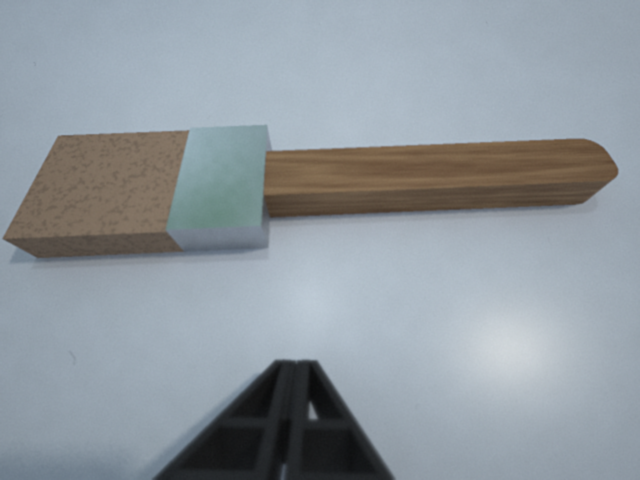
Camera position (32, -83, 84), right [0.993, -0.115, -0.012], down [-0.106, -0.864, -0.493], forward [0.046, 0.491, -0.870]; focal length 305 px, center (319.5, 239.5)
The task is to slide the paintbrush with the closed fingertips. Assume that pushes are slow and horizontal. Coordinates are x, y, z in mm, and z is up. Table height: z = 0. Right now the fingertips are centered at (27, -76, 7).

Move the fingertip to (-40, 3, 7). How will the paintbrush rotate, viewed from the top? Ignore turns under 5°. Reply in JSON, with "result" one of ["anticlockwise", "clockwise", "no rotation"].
{"result": "clockwise"}
